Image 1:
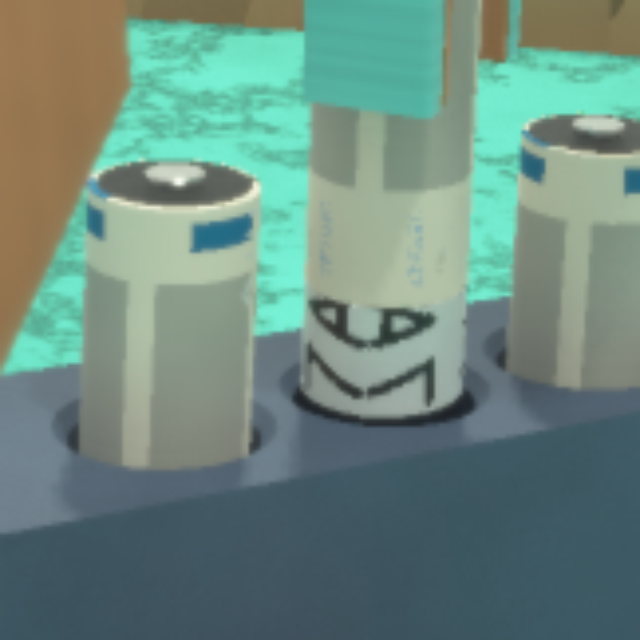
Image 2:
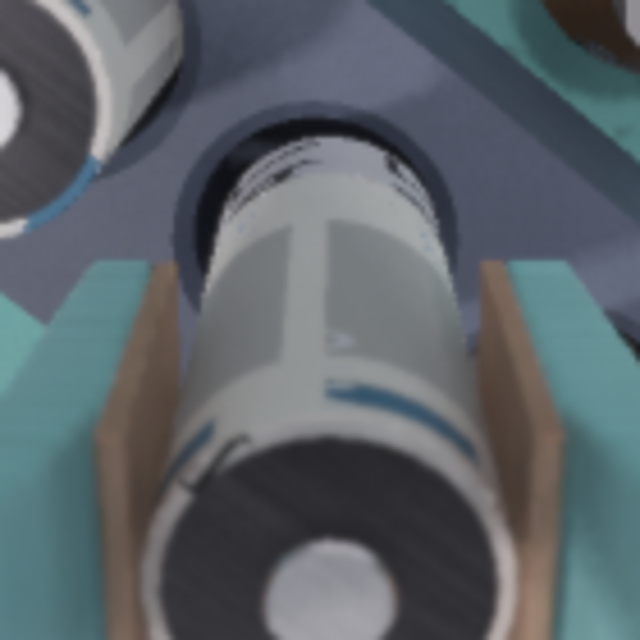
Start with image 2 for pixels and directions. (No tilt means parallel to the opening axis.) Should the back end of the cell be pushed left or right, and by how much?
Left, 2°
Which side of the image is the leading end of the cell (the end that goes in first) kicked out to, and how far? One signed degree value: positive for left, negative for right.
2°
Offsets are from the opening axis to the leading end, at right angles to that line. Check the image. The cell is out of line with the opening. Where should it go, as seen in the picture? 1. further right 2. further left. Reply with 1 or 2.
2
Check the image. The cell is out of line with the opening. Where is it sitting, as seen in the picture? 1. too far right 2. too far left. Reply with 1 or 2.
1
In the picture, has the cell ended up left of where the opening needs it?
No
